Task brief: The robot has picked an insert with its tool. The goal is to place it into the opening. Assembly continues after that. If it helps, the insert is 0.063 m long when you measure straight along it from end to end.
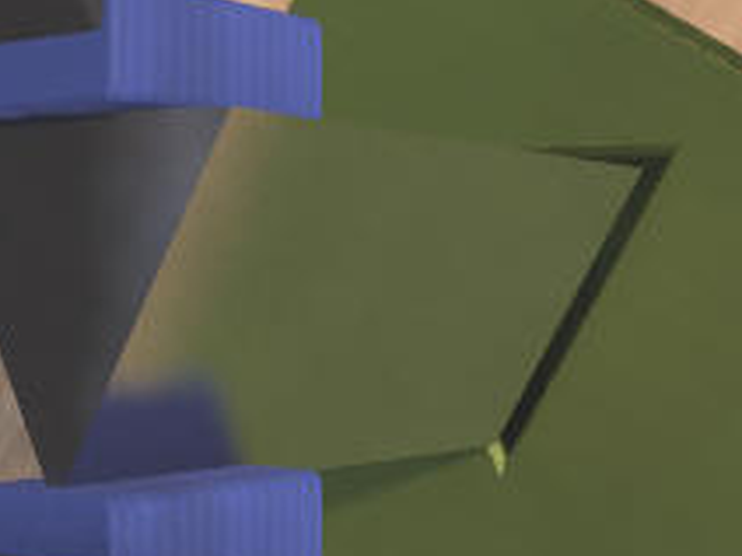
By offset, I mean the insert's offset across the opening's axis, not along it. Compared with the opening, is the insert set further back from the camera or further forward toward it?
Further forward
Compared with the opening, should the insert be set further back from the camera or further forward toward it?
Further back
